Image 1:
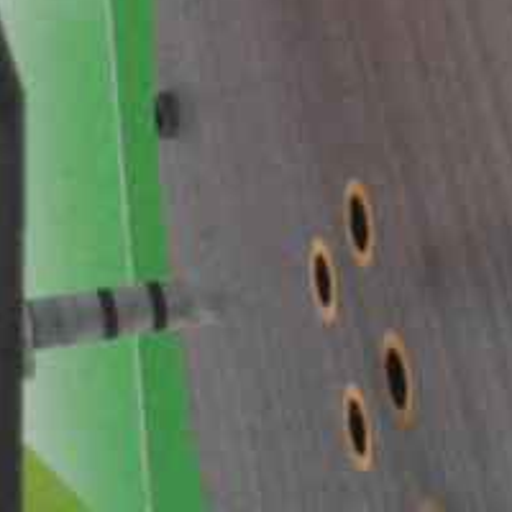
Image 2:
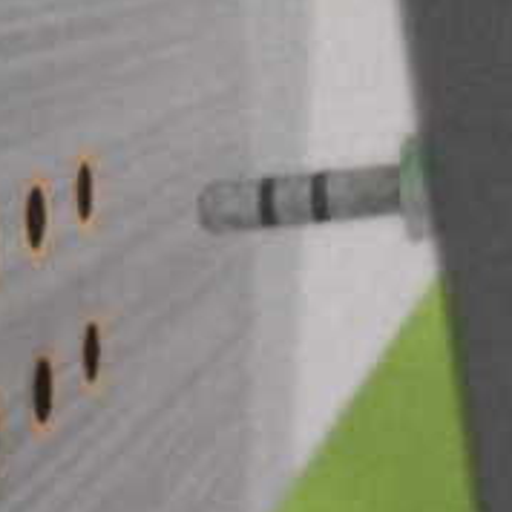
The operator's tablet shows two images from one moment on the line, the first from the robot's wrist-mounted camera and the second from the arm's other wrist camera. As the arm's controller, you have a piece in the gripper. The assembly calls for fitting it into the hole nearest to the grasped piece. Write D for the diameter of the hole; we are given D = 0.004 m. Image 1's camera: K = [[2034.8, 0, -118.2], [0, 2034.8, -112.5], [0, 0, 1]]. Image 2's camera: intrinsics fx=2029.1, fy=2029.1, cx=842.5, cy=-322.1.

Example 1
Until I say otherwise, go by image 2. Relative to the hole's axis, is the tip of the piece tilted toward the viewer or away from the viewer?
Away
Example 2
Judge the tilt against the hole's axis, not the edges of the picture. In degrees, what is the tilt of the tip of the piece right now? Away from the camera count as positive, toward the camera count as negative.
+3°
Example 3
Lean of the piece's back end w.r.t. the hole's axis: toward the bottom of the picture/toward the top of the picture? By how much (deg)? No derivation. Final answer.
Up, 1°
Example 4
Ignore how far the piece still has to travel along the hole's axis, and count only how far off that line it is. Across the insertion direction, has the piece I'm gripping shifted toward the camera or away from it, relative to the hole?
It has shifted toward the camera.
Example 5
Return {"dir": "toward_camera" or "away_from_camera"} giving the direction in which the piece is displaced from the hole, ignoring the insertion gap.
{"dir": "toward_camera"}
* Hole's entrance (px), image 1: [323, 279]
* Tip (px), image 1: [219, 296]
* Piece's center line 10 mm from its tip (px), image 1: [80, 317]
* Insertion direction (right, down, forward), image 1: [0.99, -0.07, 0.09]
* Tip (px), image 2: [203, 209]
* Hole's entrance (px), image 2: [84, 192]
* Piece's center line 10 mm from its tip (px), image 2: [351, 193]
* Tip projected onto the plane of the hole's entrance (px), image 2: [80, 220]
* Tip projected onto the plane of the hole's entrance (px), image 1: [332, 285]
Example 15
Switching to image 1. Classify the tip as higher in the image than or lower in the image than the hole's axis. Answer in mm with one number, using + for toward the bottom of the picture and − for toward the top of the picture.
0
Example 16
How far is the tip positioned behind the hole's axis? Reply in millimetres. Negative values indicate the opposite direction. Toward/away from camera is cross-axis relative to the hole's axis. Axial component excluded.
-2
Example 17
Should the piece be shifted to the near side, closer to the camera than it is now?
No
